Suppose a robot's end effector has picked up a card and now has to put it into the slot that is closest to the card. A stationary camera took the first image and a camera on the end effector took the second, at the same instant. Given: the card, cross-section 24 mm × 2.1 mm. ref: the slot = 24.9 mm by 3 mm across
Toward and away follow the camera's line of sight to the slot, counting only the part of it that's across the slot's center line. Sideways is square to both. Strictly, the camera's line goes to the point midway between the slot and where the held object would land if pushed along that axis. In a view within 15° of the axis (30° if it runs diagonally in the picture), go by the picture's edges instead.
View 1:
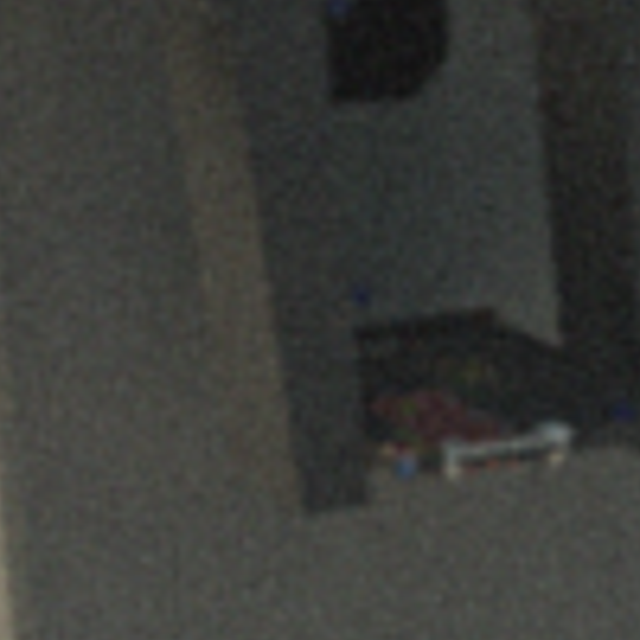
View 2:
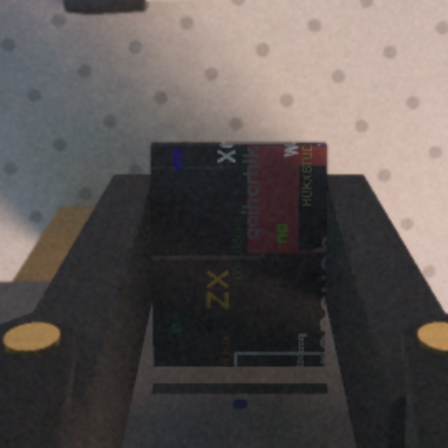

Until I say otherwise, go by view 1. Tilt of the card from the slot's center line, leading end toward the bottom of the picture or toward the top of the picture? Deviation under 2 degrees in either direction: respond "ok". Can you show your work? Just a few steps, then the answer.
Leading end at (381, 354)
30 mm back along its center line: (528, 440)
If it were straight, that would be at (528, 441)
The difference has a component of 0.4 px toward the top of the picture
At about 12.51 px/mm, that's 0.4 / 12.51 = 0.0 mm
Its tail end leans asin(0.0 / 30) = 0° that way
=> ok
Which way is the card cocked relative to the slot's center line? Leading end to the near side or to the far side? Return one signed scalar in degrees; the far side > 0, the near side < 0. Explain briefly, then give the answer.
If it were straight, the card would be seen about 26° from end-on
It's seen about 26° from end-on
Its tail end leans 26 - 26 = 0°
=> 0
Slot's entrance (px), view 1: (363, 343)
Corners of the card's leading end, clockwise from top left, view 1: (248, 362), (512, 322), (514, 346), (250, 386)
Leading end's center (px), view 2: (238, 363)
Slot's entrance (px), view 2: (240, 388)
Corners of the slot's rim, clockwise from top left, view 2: (153, 382), (326, 382), (329, 394), (151, 394)
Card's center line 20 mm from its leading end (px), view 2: (238, 227)
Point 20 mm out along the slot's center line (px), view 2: (240, 253)
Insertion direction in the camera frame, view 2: [0.00, 0.99, 0.14]
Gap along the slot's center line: 3.7 mm
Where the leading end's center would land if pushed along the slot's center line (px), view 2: (238, 387)
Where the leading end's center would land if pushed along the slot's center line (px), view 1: (365, 344)
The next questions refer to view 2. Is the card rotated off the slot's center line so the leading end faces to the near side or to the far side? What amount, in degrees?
0 degrees
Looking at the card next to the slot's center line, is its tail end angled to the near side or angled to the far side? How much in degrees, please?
0 degrees
